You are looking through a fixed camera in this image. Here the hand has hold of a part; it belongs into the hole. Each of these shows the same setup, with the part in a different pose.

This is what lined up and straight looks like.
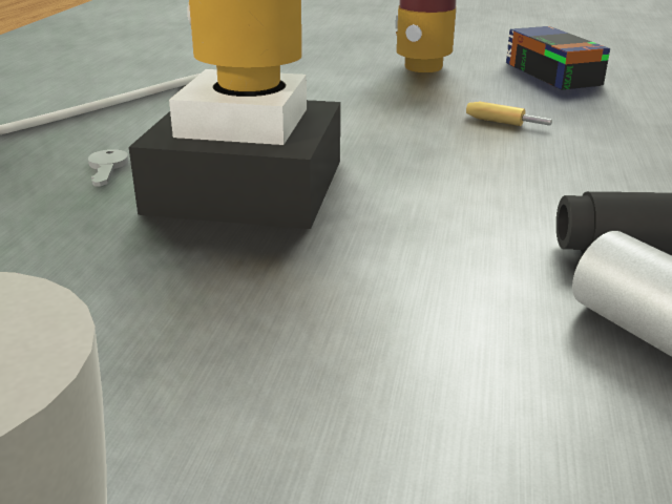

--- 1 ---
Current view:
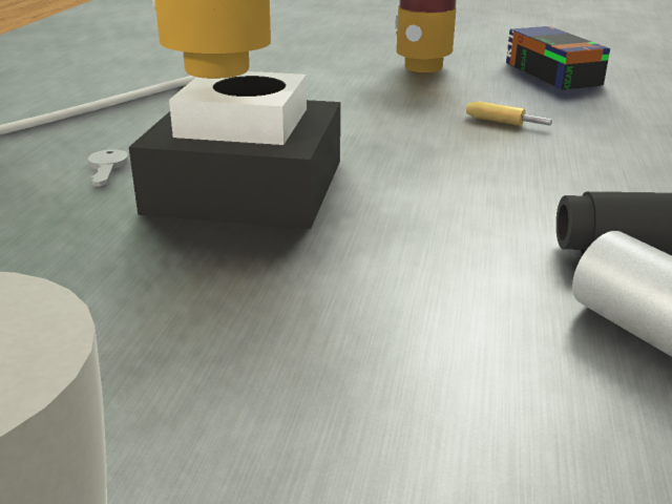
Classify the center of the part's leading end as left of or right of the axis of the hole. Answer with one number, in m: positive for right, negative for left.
-0.0143
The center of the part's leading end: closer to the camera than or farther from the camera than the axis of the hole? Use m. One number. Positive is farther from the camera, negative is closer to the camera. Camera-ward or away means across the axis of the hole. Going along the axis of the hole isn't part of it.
-0.0042
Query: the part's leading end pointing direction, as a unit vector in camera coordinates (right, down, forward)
[-0.01, 0.87, 0.48]
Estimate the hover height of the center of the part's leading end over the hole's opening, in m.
0.0090 m

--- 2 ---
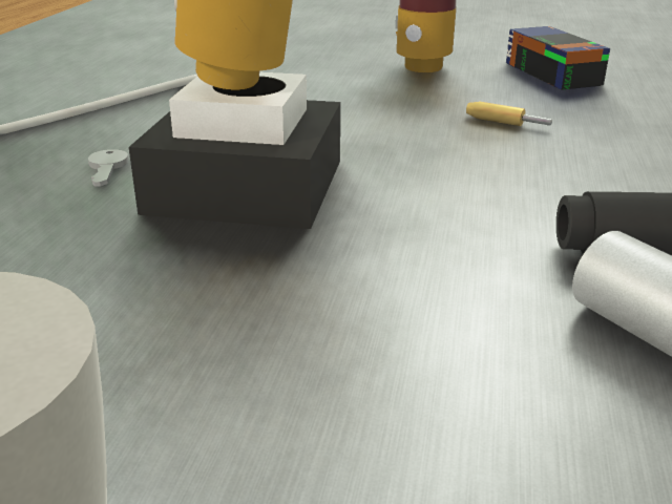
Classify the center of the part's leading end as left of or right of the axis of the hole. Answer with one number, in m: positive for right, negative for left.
-0.0101
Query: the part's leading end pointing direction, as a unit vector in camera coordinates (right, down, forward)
[-0.18, 0.80, 0.58]
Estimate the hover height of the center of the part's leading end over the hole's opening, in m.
0.0046 m

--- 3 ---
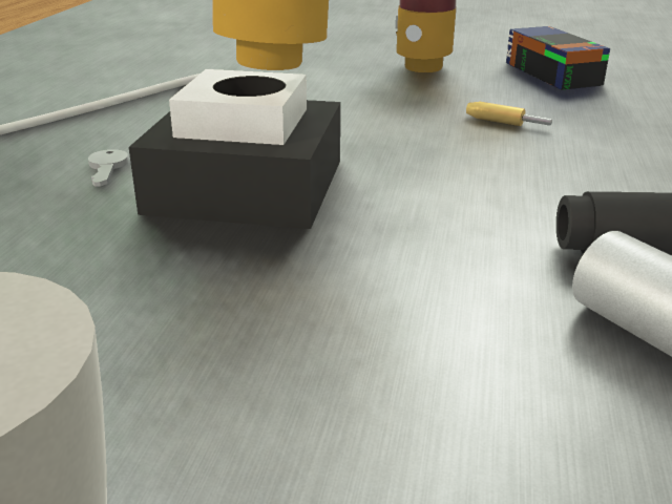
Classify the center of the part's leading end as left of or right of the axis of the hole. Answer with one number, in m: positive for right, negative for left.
0.0095
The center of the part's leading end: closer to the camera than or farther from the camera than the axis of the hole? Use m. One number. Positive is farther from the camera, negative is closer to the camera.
-0.0138
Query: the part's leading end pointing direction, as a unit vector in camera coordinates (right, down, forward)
[-0.06, 0.89, 0.44]
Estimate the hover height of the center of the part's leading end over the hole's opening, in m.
0.0141 m

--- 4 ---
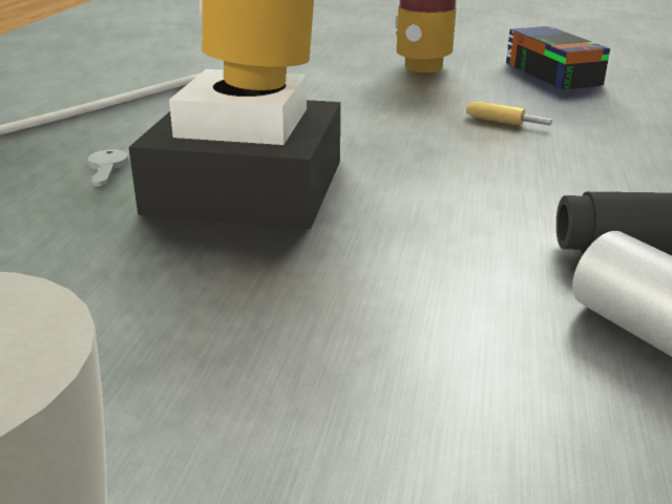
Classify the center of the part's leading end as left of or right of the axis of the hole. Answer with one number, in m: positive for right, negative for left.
0.0025
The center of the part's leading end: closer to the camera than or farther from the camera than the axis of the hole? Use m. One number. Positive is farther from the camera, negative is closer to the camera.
0.0016
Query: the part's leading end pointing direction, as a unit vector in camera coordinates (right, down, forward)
[-0.09, 0.88, 0.46]
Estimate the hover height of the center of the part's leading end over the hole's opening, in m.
0.0014 m

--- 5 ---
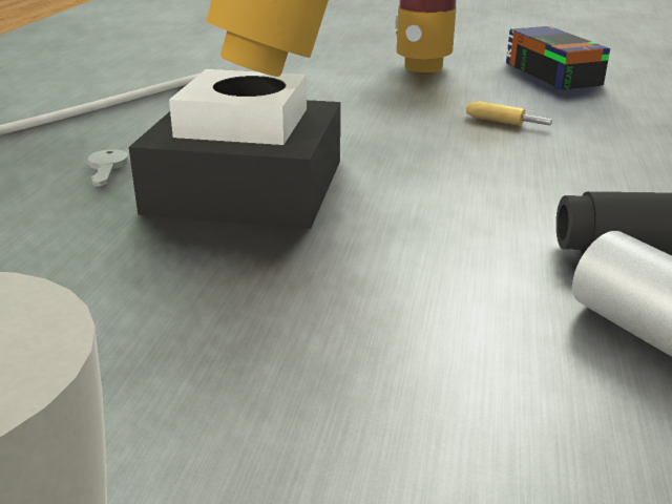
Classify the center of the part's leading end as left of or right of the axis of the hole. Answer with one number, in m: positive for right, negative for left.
0.0008
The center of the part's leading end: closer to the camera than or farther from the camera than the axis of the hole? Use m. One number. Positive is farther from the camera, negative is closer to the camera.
-0.0012
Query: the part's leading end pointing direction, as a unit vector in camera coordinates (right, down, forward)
[-0.32, 0.91, 0.27]
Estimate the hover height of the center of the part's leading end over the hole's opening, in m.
0.0093 m

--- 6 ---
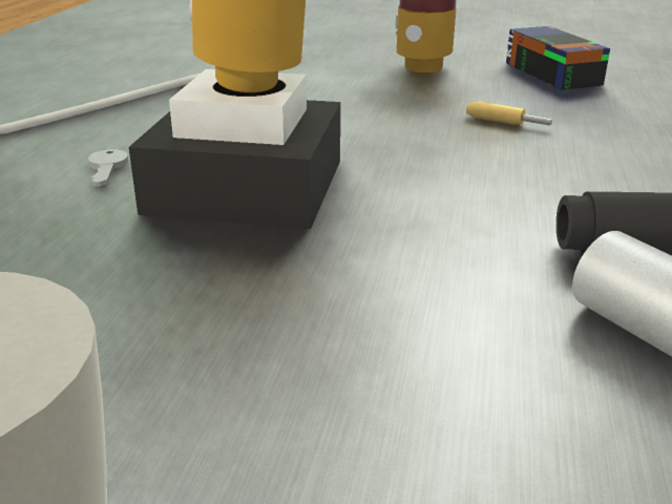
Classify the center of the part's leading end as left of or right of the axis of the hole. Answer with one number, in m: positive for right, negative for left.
-0.0012
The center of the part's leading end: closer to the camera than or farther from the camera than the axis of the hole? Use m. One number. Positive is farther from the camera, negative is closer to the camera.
0.0018
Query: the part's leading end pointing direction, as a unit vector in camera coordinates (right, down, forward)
[-0.10, 0.81, 0.58]
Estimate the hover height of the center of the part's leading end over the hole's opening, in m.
0.0022 m

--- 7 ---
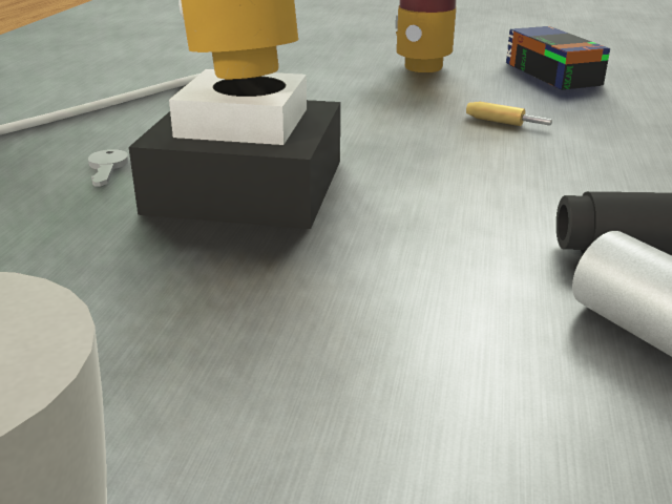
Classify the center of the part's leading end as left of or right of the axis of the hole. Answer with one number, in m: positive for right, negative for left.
-0.0006
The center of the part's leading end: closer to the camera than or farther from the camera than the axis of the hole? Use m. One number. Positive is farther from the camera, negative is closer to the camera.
-0.0062
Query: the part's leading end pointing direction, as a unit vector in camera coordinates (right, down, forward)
[0.09, 0.92, 0.37]
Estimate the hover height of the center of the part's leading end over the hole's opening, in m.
0.0075 m
